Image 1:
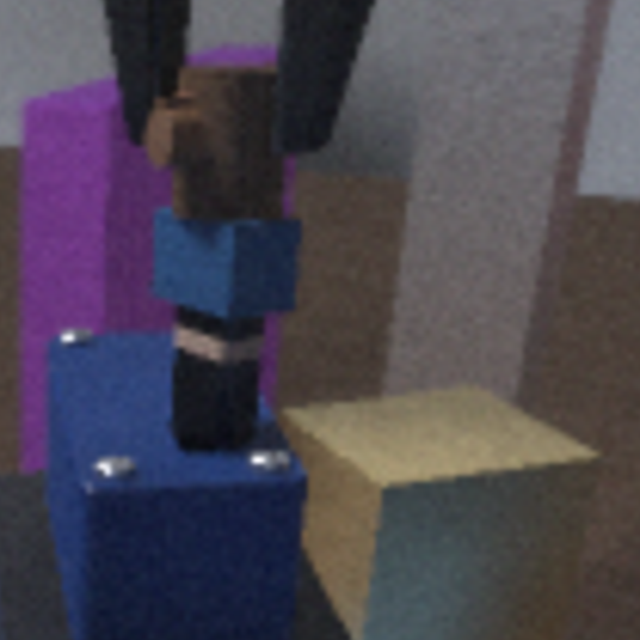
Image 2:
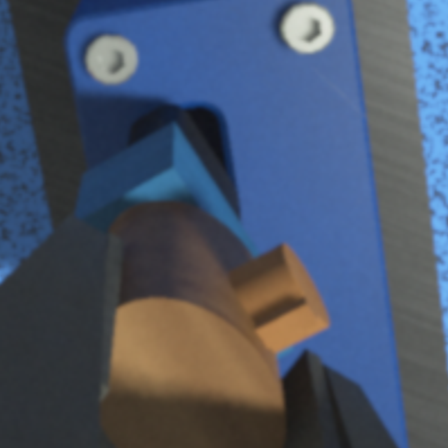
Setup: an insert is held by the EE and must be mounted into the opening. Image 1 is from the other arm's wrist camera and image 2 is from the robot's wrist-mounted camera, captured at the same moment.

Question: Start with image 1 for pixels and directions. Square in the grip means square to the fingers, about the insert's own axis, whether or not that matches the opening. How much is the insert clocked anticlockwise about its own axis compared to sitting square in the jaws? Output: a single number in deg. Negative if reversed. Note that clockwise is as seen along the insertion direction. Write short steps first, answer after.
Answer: Across its tip, its midline runs from (191, 436) to (232, 430)
Square in the fingers, that would run from (198, 438) to (224, 428)
So it's rolled about 26° clockwise
Answer: -26
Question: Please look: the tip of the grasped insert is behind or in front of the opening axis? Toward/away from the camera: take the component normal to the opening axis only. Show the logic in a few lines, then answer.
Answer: Image 1: tip at (211, 433), opening at (203, 434)
Image 2: tip at (183, 163), opening at (194, 173)
Let g be the gap along the axis, d the offset away from image 1's camera, and s the offset to the right in image 1
s ≈ 1.3 mm
In image 1 it looks 0.1 mm out along the axis: 0.95 g + 0.32 d = 0.1
In image 2 it looks -1.3 mm out along the axis: 0.31 g + 0.95 d - 0.05 s = -1.3
Solving: g = 0.6 mm, d = -1.5 mm
Answer: In front
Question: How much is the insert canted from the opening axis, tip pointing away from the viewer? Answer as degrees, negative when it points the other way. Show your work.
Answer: If it were straight, the insert would be seen about 71° from end-on
It's seen about 75° from end-on
Its rear end leans 75 - 71 = 4° away from the viewer, so its tip points toward the viewer
Answer: -4
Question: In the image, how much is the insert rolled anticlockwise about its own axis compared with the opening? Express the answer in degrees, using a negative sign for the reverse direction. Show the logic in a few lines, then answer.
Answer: Across its tip, its midline runs from (191, 436) to (232, 430)
Matched to the opening, that would run from (188, 434) to (235, 433)
So it's rolled about 22° anticlockwise
Answer: 22
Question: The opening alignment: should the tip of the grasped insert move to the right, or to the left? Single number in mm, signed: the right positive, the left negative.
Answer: -1.3
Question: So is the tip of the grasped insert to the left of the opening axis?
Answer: No
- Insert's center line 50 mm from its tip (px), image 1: (235, 78)
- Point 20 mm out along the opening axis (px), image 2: (197, 231)
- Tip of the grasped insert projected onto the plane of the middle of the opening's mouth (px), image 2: (183, 161)
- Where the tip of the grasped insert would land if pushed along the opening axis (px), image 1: (211, 437)
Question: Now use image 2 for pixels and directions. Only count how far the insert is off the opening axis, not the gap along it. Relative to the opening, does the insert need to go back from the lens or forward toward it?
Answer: Back from the lens, 1.5 mm.
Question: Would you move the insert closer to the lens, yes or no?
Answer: No
